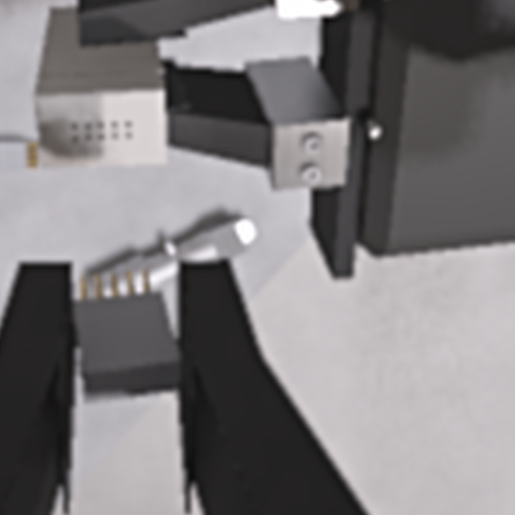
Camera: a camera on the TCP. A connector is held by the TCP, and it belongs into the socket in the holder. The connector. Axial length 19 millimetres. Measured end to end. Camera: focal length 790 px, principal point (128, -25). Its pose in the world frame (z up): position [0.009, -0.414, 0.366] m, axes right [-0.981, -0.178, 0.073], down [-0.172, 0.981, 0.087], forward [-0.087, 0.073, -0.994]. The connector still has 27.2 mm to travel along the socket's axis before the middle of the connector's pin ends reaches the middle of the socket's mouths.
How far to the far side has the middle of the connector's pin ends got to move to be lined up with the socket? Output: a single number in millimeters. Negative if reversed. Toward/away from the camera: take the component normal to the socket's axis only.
-10
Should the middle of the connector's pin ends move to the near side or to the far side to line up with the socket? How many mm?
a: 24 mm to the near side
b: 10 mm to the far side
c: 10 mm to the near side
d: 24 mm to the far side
c
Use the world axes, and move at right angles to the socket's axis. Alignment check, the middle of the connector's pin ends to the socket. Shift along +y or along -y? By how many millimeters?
-y, 9 mm
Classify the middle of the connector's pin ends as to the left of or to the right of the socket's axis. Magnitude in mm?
Right, 3 mm
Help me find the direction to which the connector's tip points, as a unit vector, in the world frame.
[0.13, -0.28, -0.95]
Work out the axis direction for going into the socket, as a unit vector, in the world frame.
[0.00, -0.32, -0.95]
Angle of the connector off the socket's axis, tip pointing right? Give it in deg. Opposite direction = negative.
-8
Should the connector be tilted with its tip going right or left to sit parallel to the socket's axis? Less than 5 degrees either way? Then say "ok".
Right
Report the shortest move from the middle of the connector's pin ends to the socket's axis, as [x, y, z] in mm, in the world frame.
[4.3, -8.9, 3.1]
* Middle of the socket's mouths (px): (101, 131)
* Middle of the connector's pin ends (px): (113, 281)
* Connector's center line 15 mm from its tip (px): (127, 357)
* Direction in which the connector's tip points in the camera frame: [-0.15, -0.38, 0.91]
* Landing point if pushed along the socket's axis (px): (114, 174)
